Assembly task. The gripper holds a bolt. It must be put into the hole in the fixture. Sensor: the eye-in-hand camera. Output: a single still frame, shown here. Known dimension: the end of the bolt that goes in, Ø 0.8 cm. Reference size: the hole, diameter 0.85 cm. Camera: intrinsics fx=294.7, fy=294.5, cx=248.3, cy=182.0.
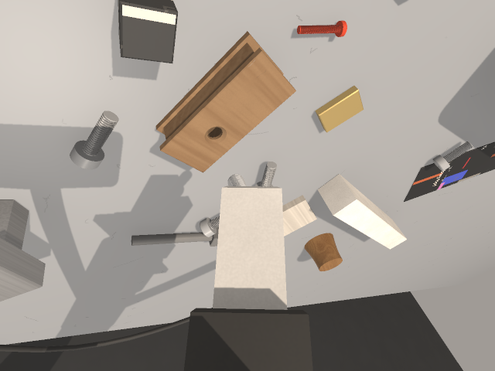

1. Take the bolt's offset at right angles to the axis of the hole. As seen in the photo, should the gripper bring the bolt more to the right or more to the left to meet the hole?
It should bring it more to the left.

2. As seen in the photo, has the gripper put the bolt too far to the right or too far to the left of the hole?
It has put it too far to the right.

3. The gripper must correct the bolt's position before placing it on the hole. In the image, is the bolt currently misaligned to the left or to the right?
To the right

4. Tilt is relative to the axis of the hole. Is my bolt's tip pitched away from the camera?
Yes.

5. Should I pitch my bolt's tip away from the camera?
No.

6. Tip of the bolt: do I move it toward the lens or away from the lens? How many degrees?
Toward the lens, 21°
